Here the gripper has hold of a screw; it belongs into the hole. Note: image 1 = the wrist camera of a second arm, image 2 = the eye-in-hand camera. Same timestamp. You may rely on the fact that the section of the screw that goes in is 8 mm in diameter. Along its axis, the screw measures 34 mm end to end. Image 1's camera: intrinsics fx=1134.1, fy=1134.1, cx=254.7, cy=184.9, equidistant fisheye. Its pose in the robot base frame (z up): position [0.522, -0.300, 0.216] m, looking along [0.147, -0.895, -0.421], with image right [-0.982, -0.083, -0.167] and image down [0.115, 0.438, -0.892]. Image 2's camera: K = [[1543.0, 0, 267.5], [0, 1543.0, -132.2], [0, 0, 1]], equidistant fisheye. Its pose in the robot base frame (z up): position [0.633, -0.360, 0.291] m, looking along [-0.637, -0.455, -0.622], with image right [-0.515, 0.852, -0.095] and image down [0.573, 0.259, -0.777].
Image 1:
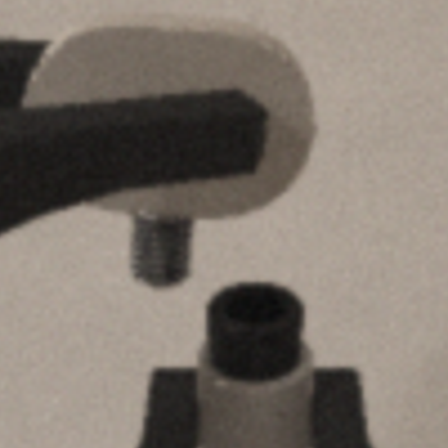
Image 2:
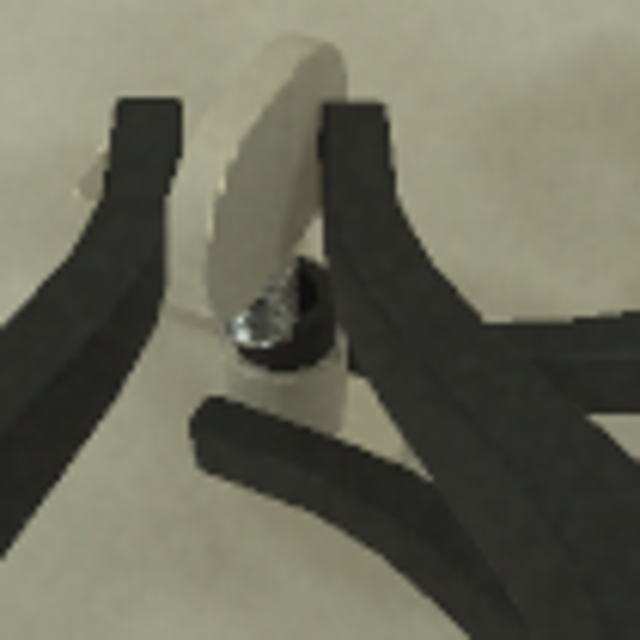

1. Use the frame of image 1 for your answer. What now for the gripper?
Swing the screw's back end 5° left, pivoting on its tip. Move the screw 12.3 mm right and 2.3 mm to the far side. Then slide it straight in.
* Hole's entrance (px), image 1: (255,304)
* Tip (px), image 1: (159,274)
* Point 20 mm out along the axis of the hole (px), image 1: (255,168)
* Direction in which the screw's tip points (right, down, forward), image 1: [-0.09, 0.90, 0.42]
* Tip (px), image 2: (259,326)
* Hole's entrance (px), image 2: (284,288)
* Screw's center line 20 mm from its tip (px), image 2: (261,186)
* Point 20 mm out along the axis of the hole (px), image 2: (284,165)
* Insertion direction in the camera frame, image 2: [0.01, 0.86, 0.51]
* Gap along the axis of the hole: 6.4 mm
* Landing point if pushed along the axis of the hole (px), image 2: (259,363)
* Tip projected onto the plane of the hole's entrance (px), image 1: (162,316)
